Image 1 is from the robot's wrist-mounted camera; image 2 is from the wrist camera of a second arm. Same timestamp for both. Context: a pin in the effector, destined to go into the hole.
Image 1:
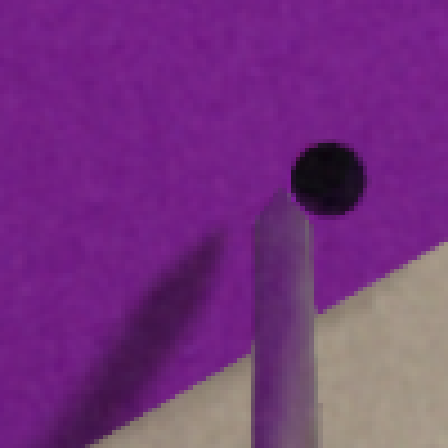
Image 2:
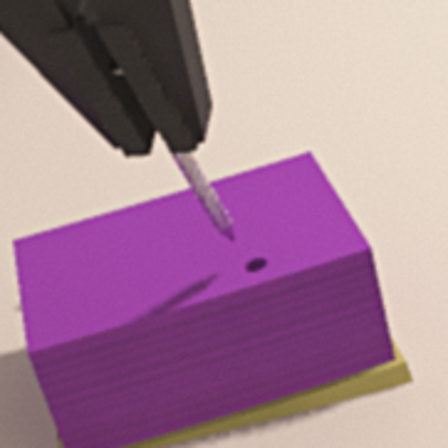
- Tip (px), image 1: [281, 190]
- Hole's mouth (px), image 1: [327, 180]
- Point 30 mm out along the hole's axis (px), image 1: [347, 214]
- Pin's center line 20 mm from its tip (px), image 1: [284, 332]
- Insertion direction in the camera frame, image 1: [-0.04, 0.07, 1.00]
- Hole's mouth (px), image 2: [254, 264]
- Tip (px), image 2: [233, 240]
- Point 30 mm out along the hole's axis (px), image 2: [226, 156]
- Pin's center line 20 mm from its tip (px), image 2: [204, 192]
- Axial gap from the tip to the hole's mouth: 7.1 mm
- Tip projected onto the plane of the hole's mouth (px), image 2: [239, 265]
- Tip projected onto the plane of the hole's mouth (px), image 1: [279, 183]
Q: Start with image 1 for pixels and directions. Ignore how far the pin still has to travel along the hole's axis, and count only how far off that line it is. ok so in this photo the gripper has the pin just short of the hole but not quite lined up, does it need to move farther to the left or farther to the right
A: farther to the right
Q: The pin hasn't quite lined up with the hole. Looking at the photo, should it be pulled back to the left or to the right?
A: It should be pulled back to the right.
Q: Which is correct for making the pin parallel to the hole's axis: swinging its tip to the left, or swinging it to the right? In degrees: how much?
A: 0.5° left
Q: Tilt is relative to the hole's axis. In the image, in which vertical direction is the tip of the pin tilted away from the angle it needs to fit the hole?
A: Up
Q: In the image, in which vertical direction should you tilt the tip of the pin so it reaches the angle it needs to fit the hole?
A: Down
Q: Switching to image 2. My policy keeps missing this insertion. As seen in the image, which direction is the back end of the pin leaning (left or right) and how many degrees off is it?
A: Left, 9.9 degrees
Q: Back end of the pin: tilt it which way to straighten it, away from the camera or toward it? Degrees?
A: Away from the camera, 21.0°
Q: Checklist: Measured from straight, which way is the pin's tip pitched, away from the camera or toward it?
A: The tip is pitched 21.0° away from the camera.
